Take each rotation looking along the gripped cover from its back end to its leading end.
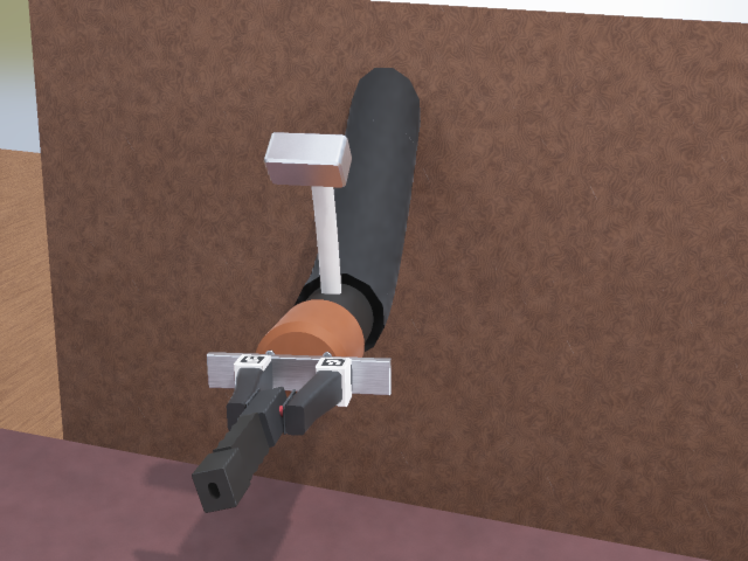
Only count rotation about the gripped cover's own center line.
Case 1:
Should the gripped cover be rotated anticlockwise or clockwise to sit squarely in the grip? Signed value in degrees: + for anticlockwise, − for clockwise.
15
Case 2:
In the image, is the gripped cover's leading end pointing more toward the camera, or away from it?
toward
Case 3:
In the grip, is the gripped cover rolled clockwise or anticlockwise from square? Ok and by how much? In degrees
15 deg clockwise
